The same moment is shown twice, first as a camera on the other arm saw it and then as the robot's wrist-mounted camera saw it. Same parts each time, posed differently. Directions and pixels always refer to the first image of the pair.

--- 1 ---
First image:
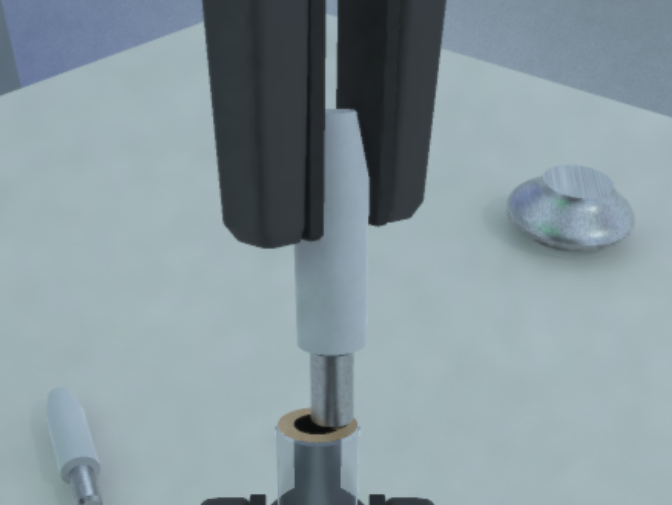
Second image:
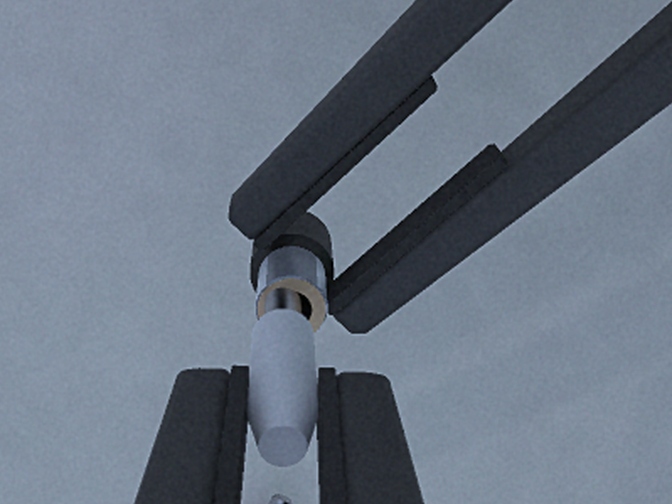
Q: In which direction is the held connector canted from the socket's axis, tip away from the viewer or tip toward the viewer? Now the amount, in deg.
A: 0 degrees
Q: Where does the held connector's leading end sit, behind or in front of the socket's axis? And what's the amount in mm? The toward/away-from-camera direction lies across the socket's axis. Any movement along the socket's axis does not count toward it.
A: in front, 0.1 mm

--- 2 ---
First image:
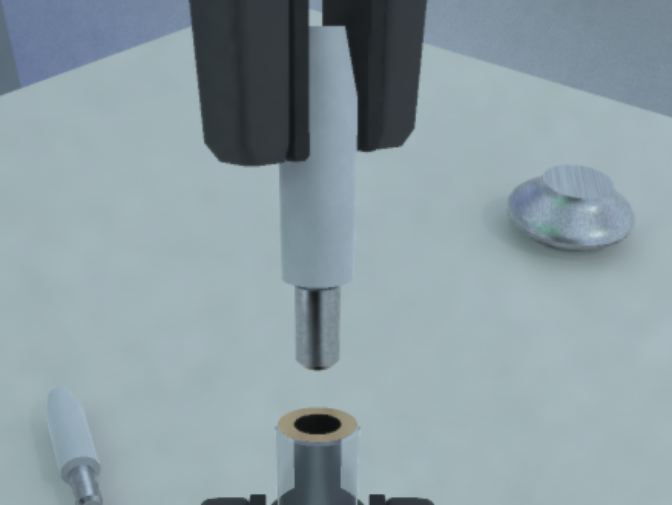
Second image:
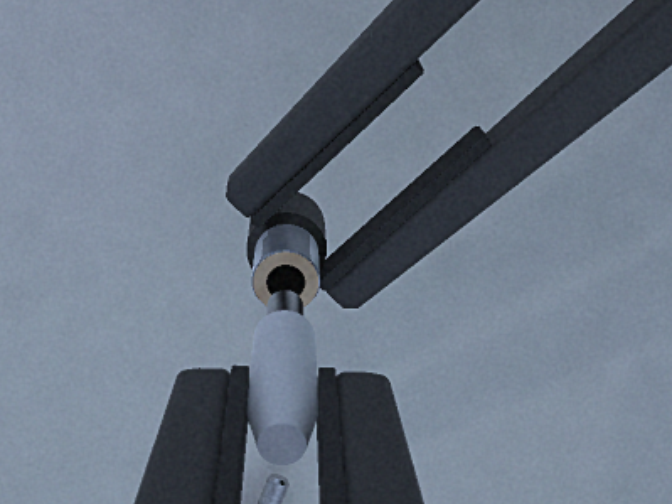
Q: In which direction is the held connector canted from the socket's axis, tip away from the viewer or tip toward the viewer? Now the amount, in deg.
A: 0 degrees
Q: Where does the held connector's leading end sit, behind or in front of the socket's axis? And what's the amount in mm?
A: 0.0 mm

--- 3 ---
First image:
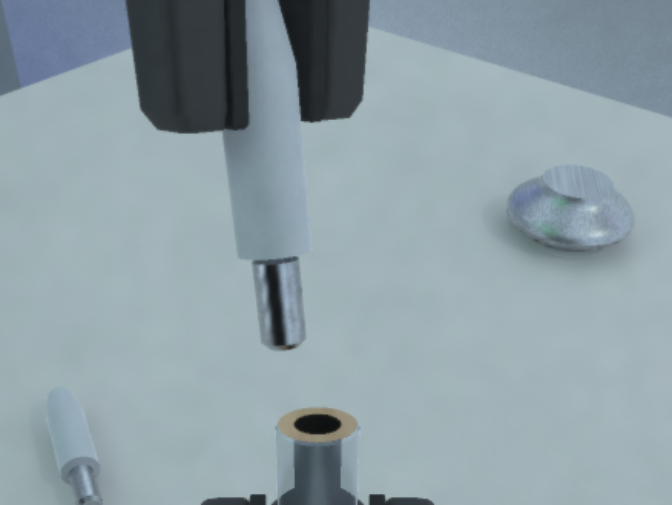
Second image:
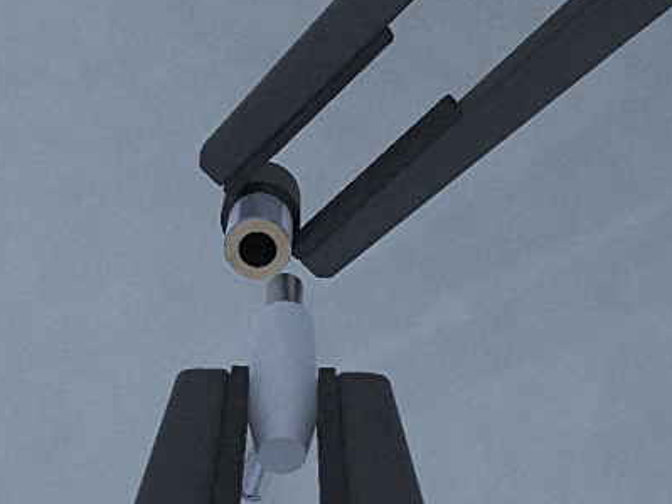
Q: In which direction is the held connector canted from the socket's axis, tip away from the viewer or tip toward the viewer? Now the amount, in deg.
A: toward, 5 degrees
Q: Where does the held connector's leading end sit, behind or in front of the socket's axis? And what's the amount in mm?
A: in front, 2.3 mm
